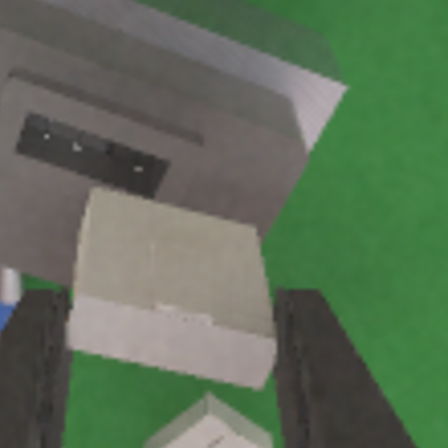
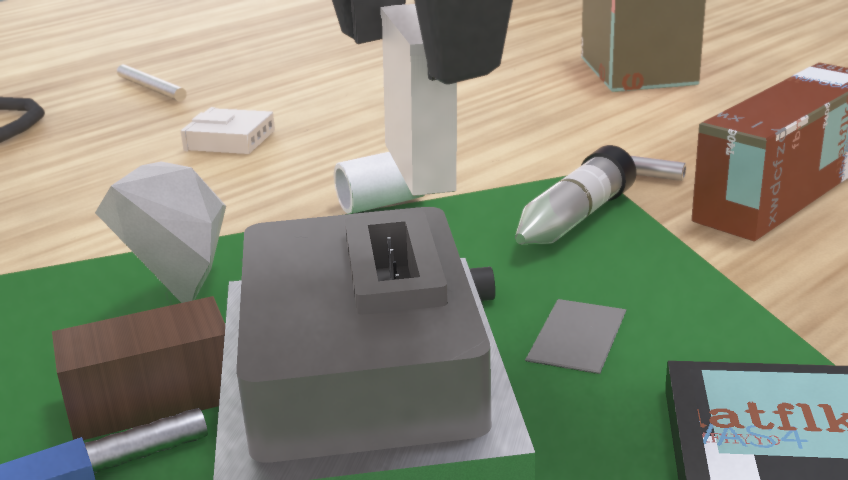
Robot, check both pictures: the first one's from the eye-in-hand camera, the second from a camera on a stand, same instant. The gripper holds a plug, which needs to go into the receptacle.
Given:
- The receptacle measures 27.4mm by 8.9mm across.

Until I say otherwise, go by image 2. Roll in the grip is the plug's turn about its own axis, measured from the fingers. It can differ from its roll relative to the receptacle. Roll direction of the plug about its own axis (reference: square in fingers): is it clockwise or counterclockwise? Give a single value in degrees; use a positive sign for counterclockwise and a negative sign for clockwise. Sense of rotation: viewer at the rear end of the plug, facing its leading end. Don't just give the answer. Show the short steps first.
Across its leading end, its midline runs from (398,169) to (439,165)
Square in the fingers, that would run from (400,172) to (437,163)
So it's rolled about 17° clockwise
Answer: -17

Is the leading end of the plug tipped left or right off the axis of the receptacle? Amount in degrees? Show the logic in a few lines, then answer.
Leading end at (419,167)
20 mm back along its center line: (417,71)
If it were straight, that would be at (414,71)
The difference has a component of 3.9 px right
At about 5.22 px/mm, that's 3.9 / 5.22 = 0.7 mm
Its rear end leans asin(0.7 / 20) = 2° that way, so its leading end points left
Answer: Left, 2 deg

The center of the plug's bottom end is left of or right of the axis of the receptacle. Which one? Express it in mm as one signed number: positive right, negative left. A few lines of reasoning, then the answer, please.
Leading end at (419,167), receptacle at (392,249)
Gap along the axis ≈ 24.2 mm
Pushed straight in, it lands at (424,273)
Its miss has a component of 30.3 px right
Scale that way ≈ 4.63 px/mm
Offset = 30.3 / 4.63 = 6.5 mm
Answer: 6.5

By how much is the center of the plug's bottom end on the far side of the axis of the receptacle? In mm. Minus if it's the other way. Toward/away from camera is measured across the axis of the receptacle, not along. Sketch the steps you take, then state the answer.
Image 2: leading end at (419,167), receptacle at (392,249)
Image 1: leading end at (167,228), receptacle at (92,156)
Let g be the gap along the axis, d the offset away from image 2's camera, and s the offset to the right in image 2
s ≈ 6.5 mm
In image 2 it looks 16.0 mm out along the axis: 0.89 g + 0.46 d - 0.01 s = 16.0
In image 1 it looks 13.3 mm across the axis (right is positive): -0.95 d + 0.32 s = 13.3
Solving: g = 24.2 mm, d = -11.8 mm
Answer: -11.8

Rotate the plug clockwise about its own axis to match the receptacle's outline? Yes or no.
Yes

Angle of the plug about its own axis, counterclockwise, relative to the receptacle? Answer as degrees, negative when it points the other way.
5

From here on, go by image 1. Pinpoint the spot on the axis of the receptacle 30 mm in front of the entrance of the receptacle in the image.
(81,251)

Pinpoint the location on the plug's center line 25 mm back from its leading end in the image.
(172,323)

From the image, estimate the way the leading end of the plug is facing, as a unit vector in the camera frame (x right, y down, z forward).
[-0.02, -0.58, 0.82]

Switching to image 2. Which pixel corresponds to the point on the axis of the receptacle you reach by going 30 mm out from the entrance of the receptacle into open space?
(384,121)

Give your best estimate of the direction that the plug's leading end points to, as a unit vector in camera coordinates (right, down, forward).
[0.01, 0.89, 0.45]

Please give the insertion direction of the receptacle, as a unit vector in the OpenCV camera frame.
[0.05, 0.89, 0.45]

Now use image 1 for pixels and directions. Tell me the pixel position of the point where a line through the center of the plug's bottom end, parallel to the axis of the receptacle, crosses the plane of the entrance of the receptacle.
(166,154)

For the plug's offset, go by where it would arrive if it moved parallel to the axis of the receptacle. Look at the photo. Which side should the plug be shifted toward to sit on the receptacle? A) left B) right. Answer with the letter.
A

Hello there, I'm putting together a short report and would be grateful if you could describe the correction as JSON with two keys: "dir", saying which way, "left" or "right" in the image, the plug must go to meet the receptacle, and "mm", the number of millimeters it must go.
{"dir": "left", "mm": 13.5}
